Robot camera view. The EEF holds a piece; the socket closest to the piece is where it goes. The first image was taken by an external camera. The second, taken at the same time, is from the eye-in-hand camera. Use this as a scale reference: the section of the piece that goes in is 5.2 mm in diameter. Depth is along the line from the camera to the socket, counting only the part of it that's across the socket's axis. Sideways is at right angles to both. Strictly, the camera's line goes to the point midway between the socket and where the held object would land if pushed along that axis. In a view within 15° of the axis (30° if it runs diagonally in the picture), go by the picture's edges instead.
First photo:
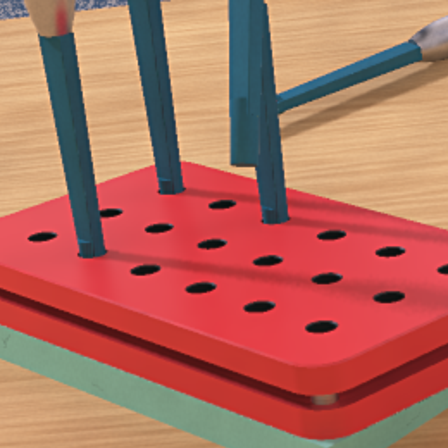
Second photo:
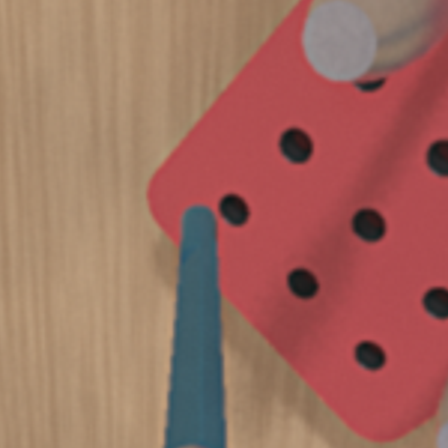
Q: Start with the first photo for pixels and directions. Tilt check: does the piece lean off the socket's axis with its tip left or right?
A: Left
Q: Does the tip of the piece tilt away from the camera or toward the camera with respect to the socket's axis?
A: Toward
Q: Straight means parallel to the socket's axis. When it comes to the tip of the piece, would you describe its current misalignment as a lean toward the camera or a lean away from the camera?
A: Toward
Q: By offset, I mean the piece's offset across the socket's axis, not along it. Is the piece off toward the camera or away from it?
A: toward
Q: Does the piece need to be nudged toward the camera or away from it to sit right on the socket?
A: Away from it
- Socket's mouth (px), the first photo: (259, 306)
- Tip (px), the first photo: (244, 165)
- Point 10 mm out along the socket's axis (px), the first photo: (253, 256)
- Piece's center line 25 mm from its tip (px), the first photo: (245, 26)
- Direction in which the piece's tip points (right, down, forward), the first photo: [-0.01, 1.00, 0.01]
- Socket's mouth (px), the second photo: (295, 146)
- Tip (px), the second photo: (199, 220)
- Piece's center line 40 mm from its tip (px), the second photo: (195, 388)
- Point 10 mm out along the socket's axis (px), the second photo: (269, 168)
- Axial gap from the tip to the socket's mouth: 28.5 mm
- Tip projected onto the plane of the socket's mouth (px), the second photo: (281, 150)
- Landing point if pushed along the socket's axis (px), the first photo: (263, 311)
